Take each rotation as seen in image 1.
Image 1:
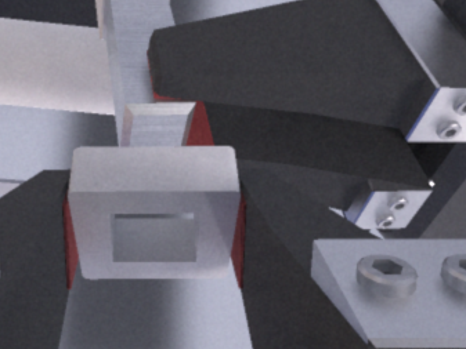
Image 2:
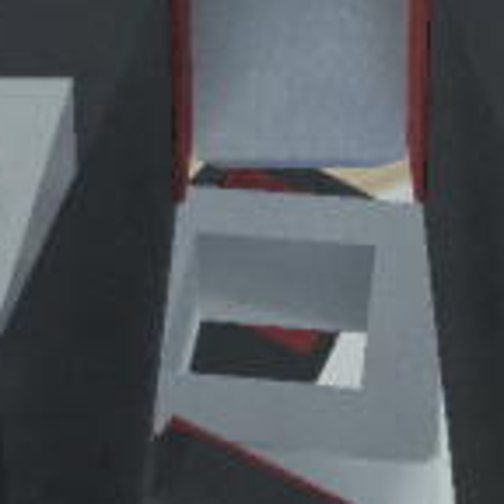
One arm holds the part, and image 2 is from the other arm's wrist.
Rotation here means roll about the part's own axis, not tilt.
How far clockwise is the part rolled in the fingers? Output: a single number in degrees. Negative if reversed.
0
